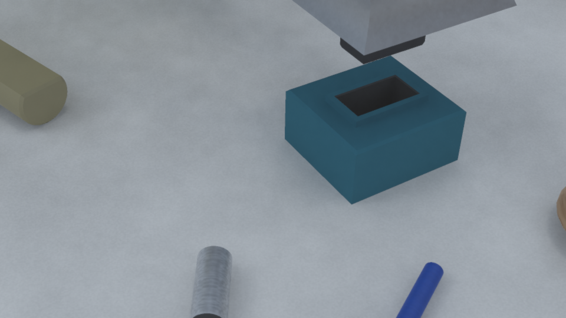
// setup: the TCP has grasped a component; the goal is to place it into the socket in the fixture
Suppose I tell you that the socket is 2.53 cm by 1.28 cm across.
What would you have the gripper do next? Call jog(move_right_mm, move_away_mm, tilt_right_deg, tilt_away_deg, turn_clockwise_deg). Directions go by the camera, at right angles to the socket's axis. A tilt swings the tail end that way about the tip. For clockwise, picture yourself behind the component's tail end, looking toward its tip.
jog(0.0, 0.0, 0, 0, 0)
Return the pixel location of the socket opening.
(377, 94)
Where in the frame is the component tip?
(382, 46)
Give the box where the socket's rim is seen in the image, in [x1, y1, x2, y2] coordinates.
[336, 75, 418, 115]
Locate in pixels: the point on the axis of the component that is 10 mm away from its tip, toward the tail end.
(385, 19)
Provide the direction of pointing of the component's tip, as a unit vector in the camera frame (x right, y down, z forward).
[-0.02, 0.78, 0.62]
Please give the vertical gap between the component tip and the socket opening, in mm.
19.2
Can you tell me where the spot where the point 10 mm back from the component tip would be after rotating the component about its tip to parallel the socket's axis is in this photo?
(384, 19)
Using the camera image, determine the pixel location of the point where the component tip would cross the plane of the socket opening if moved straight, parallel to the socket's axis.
(377, 94)
